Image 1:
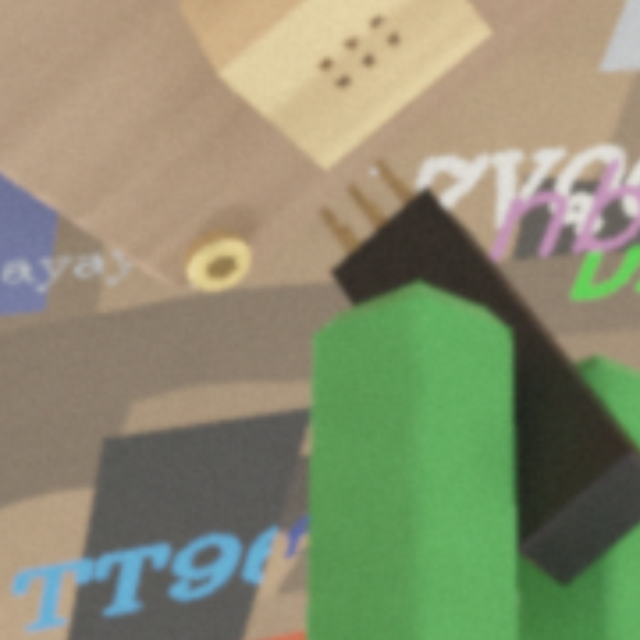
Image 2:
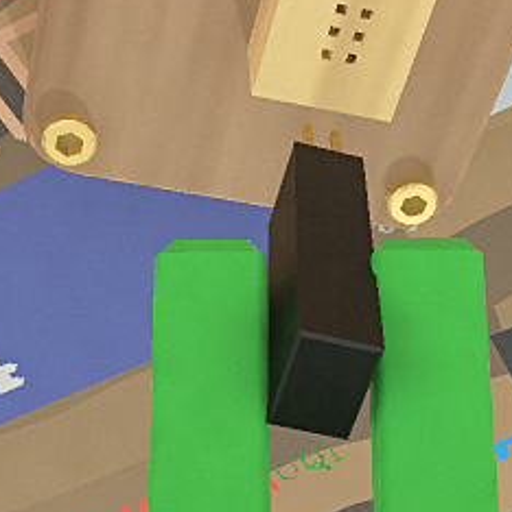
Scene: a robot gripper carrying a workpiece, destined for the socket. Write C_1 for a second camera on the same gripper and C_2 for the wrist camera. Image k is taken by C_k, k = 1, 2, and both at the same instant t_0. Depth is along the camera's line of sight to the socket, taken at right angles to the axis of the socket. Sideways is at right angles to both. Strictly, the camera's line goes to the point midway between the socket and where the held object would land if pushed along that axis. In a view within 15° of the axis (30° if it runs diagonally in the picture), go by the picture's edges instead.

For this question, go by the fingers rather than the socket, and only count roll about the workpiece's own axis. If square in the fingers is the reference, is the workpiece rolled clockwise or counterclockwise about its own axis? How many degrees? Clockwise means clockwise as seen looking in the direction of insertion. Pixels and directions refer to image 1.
16 deg clockwise

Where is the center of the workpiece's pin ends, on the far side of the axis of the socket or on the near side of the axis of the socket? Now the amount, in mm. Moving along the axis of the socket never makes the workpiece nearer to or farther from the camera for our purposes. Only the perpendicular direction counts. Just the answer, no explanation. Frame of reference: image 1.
2.4 mm to the near side

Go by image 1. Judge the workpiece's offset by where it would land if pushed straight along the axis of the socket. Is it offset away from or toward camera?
Toward

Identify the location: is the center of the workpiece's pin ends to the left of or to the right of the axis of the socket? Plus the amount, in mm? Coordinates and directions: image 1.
5.6 mm left

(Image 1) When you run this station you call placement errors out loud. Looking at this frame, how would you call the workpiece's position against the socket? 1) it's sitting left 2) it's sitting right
1

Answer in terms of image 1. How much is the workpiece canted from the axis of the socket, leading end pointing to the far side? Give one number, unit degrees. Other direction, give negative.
6

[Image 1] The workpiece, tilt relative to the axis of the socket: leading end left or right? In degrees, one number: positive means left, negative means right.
3

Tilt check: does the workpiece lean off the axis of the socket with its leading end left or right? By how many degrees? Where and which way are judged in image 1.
3 deg left

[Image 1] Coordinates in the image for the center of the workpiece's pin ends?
(362, 197)

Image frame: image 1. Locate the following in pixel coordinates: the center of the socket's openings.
(360, 52)

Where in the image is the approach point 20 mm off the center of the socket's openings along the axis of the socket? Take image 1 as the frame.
(472, 221)

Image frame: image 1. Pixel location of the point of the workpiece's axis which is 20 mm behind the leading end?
(489, 373)

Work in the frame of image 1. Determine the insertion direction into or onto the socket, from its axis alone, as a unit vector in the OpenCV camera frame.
[-0.44, -0.70, 0.56]

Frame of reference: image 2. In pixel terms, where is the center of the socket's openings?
(346, 34)

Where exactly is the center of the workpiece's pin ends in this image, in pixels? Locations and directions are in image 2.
(313, 154)

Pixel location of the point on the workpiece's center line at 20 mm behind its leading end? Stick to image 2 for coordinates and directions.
(318, 277)

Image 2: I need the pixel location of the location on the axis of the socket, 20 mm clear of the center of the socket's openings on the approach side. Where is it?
(371, 147)

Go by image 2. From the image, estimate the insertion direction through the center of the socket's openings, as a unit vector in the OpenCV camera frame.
[-0.08, -0.64, 0.77]

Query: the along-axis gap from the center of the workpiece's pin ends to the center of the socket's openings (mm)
14.7

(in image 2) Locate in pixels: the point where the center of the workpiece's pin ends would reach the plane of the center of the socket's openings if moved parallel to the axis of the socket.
(300, 72)

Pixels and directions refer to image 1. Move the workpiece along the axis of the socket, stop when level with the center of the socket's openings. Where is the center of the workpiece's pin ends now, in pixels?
(285, 73)
